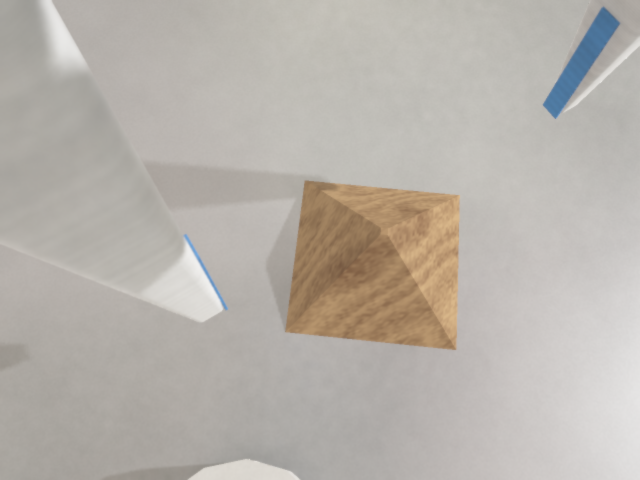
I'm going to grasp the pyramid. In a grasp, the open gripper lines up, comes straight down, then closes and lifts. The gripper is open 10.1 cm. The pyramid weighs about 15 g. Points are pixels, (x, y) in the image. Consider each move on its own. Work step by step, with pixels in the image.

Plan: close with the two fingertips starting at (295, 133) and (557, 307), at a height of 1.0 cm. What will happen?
Way in: clear.
The fingers overlap it by 0.6 cm from their tips.
They meet a corner or a slope.
That's too steep for friction to hold.
Answer: It slips out of the fingers as they lift.

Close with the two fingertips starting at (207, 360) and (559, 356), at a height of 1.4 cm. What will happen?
Way in: clear.
Between the pads: nothing. They close 1.8 cm to the side of it.
Answer: The fingers miss it, and close on air.
